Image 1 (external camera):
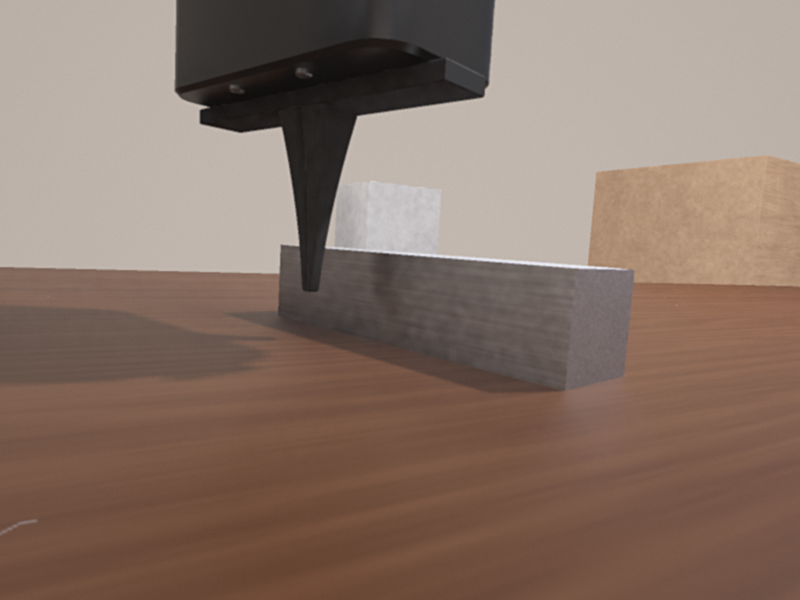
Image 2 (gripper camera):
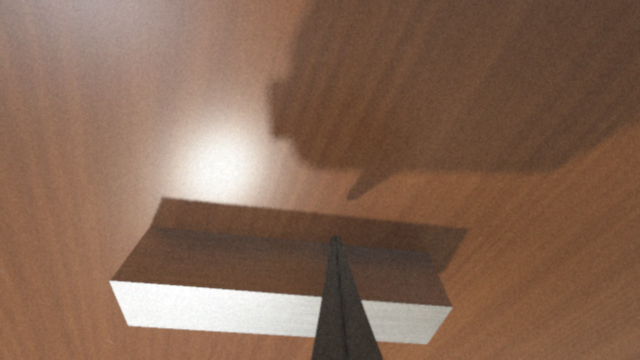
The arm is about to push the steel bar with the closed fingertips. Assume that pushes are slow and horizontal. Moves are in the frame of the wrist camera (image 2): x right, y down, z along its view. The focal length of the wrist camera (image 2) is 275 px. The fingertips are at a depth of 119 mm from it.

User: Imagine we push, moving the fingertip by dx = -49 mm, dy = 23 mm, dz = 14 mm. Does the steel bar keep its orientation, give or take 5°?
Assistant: No.

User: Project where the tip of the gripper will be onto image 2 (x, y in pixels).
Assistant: [232, 279]

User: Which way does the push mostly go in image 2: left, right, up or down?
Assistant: left

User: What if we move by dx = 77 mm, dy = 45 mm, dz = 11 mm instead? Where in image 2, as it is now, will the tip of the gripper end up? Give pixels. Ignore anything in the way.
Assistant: [497, 329]

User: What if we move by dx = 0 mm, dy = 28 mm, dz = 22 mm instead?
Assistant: [333, 285]
